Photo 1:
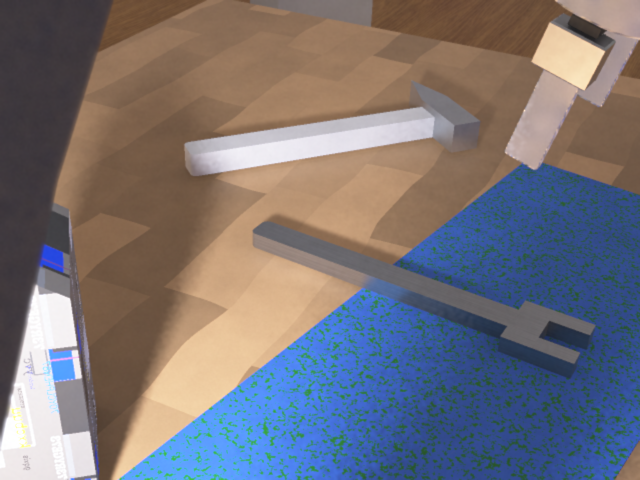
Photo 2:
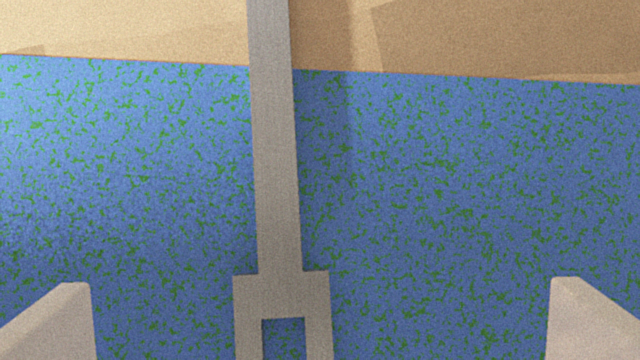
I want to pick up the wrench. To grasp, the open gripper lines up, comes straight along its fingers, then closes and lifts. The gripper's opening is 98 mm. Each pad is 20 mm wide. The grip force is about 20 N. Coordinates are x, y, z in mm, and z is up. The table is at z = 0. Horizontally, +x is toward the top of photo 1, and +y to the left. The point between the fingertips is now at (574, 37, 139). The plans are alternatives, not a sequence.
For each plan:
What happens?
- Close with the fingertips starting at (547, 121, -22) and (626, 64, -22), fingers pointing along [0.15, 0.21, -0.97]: A finger hits the table on the way in.
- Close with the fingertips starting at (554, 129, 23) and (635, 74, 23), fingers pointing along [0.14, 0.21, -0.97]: The fingers miss it, and close on air.
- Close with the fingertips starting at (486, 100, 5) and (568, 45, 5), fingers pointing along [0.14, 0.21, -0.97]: A finger hits the wrench on the way in.
